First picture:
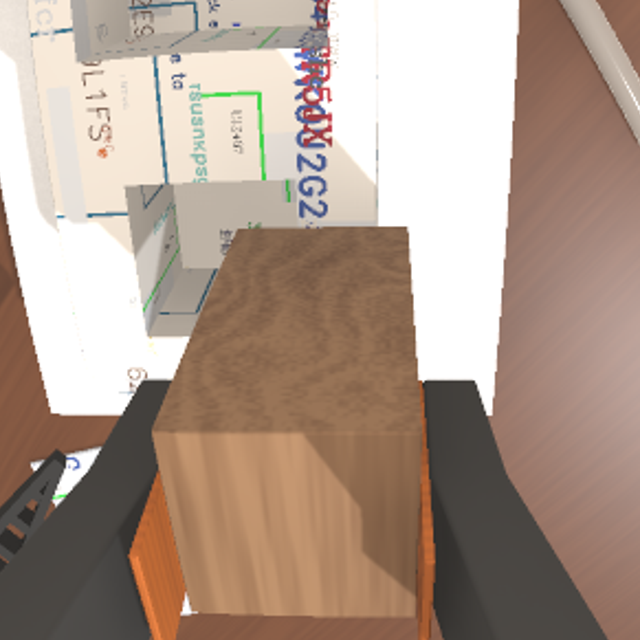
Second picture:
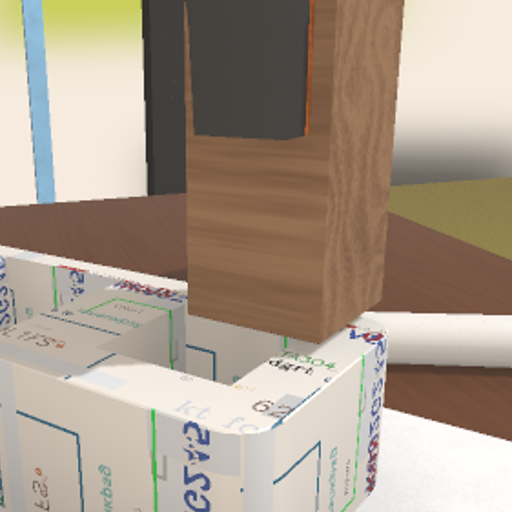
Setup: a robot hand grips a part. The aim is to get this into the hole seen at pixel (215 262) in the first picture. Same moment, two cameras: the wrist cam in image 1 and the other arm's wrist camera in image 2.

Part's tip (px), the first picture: [325, 303]
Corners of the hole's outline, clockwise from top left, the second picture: [94, 347], [185, 303], [310, 331], [229, 386]
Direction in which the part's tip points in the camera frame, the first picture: [0.00, -0.54, 0.84]
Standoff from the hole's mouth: 2 mm
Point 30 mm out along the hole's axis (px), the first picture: [184, 331]
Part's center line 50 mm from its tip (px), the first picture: [304, 448]
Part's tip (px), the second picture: [285, 307]
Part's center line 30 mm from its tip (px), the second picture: [289, 183]
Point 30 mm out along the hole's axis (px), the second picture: [203, 209]
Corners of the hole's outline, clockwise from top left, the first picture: [124, 186], [295, 179], [303, 336], [146, 337]
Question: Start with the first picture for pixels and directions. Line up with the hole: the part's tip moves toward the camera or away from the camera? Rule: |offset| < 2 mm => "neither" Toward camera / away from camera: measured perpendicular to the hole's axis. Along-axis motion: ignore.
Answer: neither
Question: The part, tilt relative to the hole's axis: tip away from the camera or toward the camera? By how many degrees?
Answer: 0 degrees
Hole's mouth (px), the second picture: [204, 339]
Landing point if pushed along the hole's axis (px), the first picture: [325, 297]
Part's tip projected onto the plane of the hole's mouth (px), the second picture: [285, 317]
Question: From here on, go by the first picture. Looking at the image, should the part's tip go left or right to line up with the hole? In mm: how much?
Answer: Left, 24 mm
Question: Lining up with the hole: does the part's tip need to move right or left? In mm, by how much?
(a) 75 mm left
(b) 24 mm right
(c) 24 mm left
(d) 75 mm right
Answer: c
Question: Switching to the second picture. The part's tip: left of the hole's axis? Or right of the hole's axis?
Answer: Right
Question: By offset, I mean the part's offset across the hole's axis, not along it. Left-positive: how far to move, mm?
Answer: 19 mm
